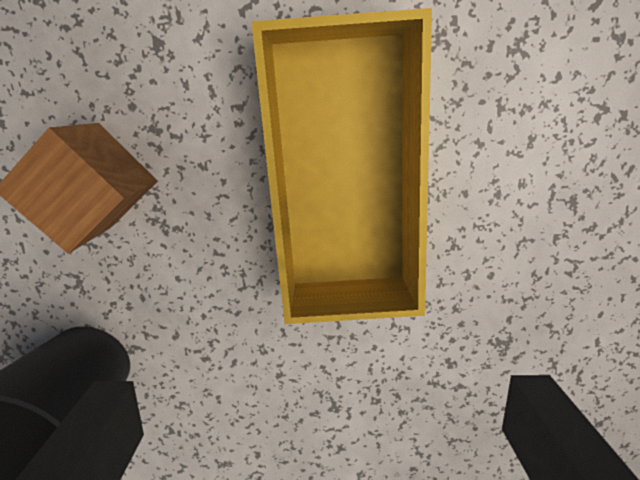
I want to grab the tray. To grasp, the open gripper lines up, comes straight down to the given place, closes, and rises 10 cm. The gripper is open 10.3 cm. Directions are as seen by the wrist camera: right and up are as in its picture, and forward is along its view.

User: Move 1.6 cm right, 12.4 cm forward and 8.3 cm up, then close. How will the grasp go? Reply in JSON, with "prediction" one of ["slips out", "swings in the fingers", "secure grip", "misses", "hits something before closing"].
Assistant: {"prediction": "secure grip"}

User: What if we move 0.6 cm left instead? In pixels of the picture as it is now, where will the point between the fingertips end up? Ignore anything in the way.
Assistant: (300, 403)

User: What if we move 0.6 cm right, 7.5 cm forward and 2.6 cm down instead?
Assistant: (334, 392)

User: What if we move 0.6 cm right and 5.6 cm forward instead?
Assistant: (335, 349)

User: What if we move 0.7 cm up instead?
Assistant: (322, 379)
